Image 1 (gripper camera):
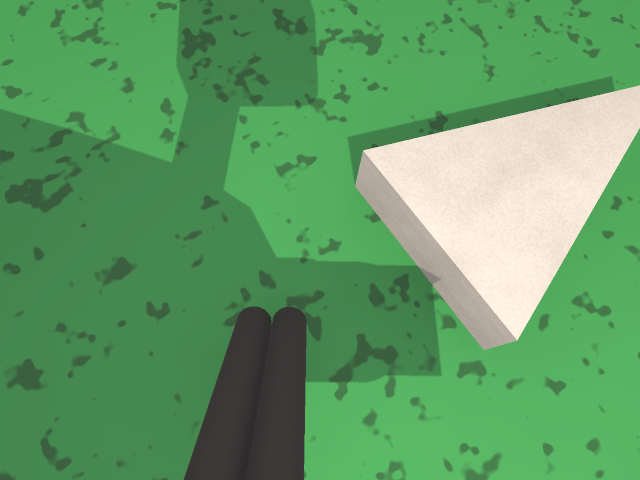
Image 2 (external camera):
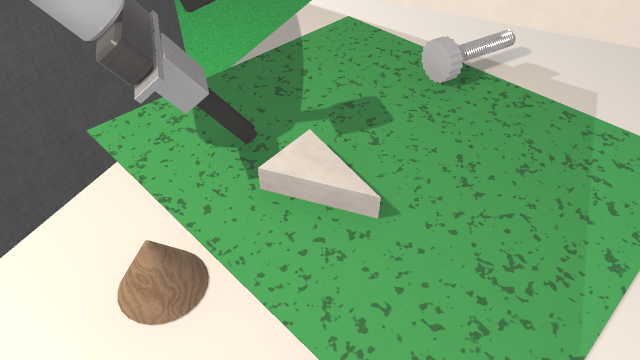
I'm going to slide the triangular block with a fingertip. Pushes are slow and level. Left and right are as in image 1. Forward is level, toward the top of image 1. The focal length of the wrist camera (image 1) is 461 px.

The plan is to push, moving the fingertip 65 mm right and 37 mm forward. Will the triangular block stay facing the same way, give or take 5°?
Yes

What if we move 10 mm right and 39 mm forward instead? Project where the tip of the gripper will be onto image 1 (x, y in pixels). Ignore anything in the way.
(307, 205)

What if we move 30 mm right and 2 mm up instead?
(377, 328)

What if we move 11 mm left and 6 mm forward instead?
(235, 309)
